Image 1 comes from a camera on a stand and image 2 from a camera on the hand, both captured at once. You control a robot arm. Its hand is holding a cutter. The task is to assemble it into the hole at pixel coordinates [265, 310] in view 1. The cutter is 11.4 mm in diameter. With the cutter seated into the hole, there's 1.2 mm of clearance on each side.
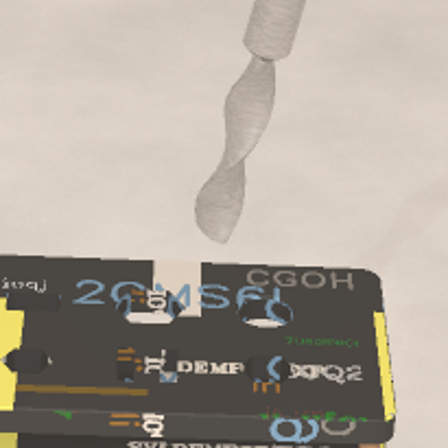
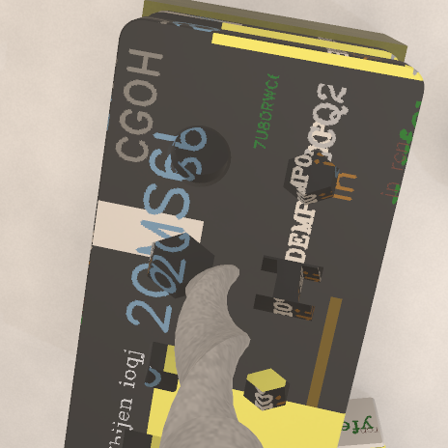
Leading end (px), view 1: (211, 230)
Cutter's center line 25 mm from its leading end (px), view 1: (236, 145)
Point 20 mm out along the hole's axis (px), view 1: (270, 241)
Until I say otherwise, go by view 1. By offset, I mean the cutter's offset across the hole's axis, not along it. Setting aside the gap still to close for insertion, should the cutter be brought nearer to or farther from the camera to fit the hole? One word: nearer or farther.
farther
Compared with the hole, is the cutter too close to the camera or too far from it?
Too close
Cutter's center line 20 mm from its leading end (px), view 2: (212, 326)
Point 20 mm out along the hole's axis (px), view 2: (186, 187)
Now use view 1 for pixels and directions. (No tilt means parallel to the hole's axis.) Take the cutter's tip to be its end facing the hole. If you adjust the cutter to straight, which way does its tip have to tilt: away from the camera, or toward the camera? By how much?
Toward the camera, 4 degrees
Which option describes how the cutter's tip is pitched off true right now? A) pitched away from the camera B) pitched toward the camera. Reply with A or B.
A
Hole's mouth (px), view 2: (198, 156)
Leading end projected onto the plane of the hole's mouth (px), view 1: (205, 326)
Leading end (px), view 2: (212, 281)
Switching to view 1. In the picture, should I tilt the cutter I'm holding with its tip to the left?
No
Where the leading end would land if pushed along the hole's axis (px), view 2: (223, 221)
